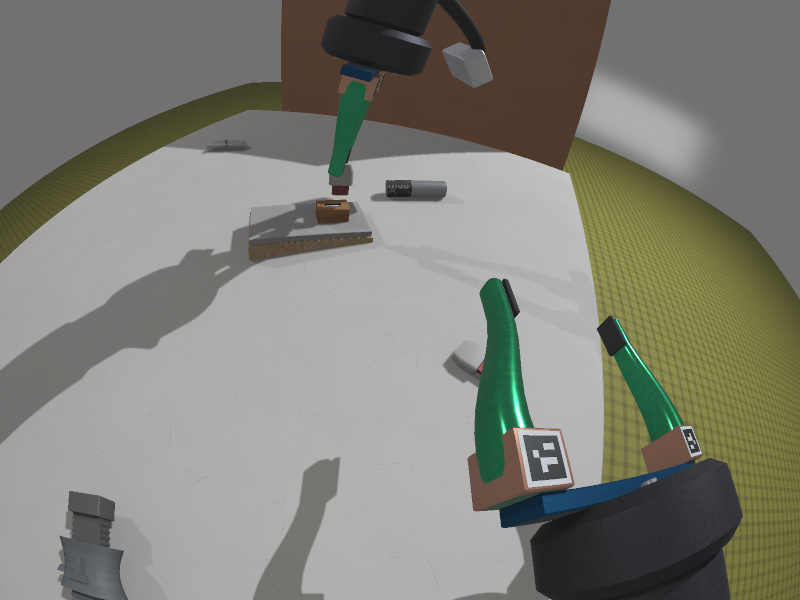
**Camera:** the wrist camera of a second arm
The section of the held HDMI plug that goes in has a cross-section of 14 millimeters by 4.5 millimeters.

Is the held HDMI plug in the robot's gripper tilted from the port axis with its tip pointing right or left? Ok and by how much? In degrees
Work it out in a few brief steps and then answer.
Tip at (340, 194)
10 mm back along its center line: (340, 183)
If it were straight, that would be at (341, 183)
The difference has a component of 0.4 px left
At about 1.21 px/mm, that's 0.4 / 1.21 = 0.3 mm
Its rear end leans asin(0.3 / 10) = 2° that way, so its tip points right
Final answer: right, 2°
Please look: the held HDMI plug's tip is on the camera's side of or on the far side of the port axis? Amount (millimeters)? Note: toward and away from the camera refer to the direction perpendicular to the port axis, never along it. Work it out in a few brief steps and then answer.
Tip at (340, 194), port at (332, 204)
Gap along the axis ≈ 11.3 mm
Pushed straight in, it lands at (338, 206)
Its miss has a component of 1.2 px towards the camera
Scale that way ≈ 0.55 px/mm
Offset = 1.2 / 0.55 = 2.2 mm
Final answer: camera's side, 2.2 mm
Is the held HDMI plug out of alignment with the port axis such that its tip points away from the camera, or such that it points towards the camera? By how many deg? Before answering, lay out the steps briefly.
If it were straight, the held HDMI plug would be seen about 63° from end-on
It's seen about 72° from end-on
Its rear end leans 72 - 63 = 9° away from the camera, so its tip points towards the camera
Final answer: towards, 9°
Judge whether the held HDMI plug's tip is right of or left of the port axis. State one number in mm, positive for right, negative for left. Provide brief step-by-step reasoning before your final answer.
Tip at (340, 194), port at (332, 204)
Gap along the axis ≈ 11.3 mm
Pushed straight in, it lands at (338, 206)
Its miss has a component of 6.2 px right
Scale that way ≈ 1.16 px/mm
Offset = 6.2 / 1.16 = 5.3 mm
Final answer: 5.3
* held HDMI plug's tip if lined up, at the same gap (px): (333, 193)
